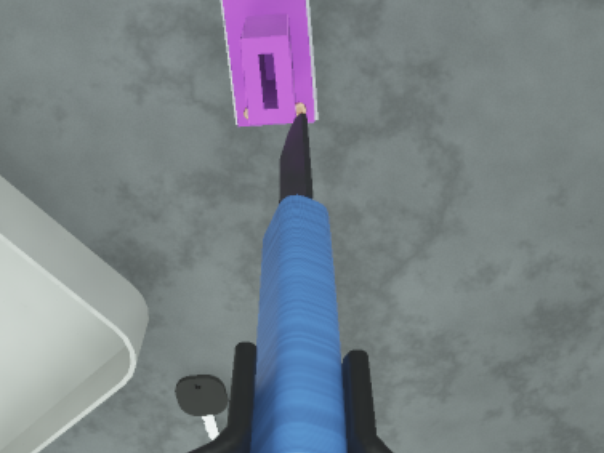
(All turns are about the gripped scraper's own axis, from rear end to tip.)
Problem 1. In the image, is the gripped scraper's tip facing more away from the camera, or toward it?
away
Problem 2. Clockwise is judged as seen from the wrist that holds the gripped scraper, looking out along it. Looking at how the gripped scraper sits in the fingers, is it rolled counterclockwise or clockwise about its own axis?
clockwise
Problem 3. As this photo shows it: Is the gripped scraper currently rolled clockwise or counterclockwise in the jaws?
clockwise
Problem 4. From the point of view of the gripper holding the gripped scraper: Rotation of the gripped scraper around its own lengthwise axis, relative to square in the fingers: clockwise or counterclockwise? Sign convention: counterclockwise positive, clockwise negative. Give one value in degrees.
-19
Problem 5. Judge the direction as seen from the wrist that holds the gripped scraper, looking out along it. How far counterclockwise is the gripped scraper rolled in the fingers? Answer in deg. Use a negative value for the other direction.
-19
